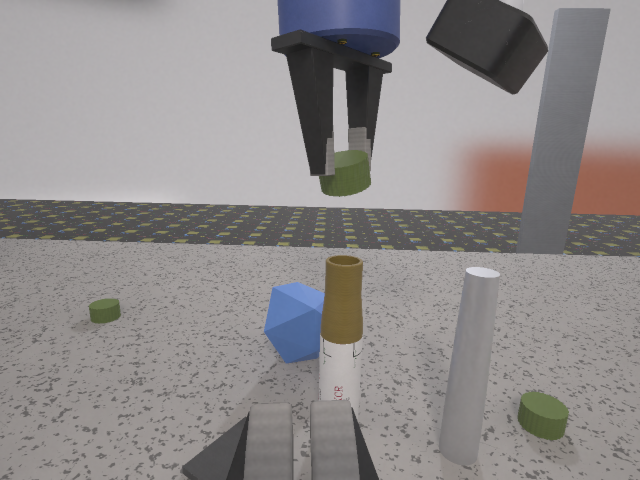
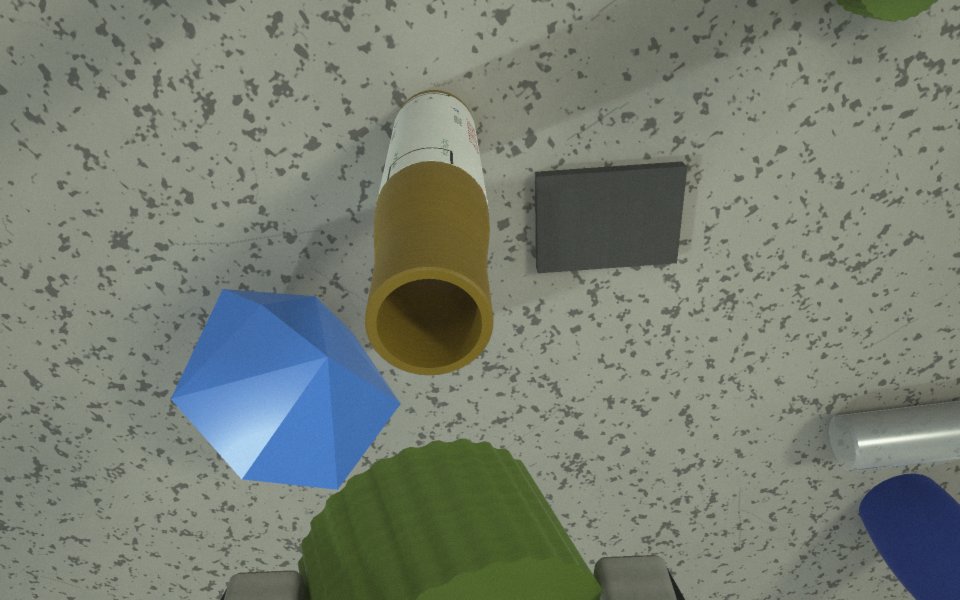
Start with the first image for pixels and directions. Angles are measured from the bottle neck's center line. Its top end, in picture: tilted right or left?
left

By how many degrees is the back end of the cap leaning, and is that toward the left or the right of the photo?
10°, toward the left.

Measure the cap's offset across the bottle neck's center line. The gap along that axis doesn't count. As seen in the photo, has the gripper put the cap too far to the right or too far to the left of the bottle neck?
It has put it too far to the left.

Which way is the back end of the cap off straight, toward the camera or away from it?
Toward the camera, by 16°.

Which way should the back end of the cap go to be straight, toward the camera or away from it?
Away from the camera, by 16°.

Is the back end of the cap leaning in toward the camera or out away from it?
toward
